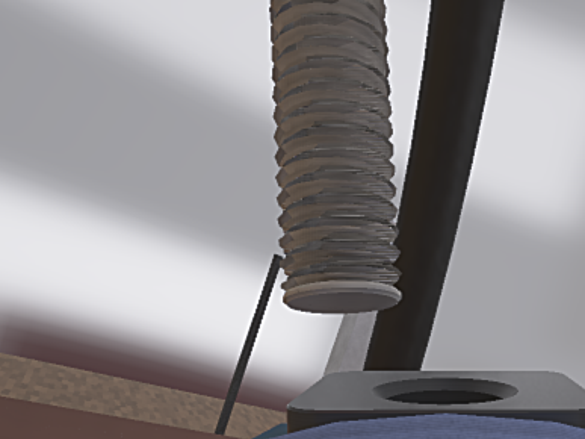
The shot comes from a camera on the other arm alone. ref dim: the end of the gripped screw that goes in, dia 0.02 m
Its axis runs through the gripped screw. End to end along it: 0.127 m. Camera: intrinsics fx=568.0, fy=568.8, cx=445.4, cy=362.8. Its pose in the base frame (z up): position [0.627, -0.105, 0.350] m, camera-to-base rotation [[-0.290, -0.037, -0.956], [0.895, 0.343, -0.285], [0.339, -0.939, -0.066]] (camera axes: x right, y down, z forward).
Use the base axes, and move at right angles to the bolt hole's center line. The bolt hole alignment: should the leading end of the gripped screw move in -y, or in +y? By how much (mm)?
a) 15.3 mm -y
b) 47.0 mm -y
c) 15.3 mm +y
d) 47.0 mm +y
c
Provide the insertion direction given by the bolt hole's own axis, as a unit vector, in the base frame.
[-0.17, 0.30, -0.94]
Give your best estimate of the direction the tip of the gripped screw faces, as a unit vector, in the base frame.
[0.03, 0.42, -0.91]
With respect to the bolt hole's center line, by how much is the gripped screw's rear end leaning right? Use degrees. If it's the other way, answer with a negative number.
-2.4
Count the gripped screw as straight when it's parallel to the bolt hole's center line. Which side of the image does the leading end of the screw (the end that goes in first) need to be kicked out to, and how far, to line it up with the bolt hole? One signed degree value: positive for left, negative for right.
2.4°
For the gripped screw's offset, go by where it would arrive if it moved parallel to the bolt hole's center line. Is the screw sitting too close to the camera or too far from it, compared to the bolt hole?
Too far
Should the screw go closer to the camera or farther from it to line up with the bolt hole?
Closer
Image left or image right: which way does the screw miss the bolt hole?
Image left
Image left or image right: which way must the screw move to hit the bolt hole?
Image right
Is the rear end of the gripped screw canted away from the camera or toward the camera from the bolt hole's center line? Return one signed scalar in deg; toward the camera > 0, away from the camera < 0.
-12.8
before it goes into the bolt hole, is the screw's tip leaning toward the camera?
yes
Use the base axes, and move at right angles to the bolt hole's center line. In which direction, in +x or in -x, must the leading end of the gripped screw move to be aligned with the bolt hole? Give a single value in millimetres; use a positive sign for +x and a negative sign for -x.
-3.9
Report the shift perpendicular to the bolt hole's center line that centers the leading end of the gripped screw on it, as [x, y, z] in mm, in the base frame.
[-3.9, 15.3, 5.6]
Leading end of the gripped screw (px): [343, 304]
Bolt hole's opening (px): [444, 389]
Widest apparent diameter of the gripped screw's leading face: 111 px
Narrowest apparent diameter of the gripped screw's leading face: 21 px
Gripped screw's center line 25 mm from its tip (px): [335, 157]
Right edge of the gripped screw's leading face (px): [397, 301]
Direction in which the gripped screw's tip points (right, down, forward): [0.06, 0.99, -0.08]
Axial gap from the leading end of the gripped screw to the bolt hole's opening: 14.1 mm
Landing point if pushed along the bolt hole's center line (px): [345, 388]
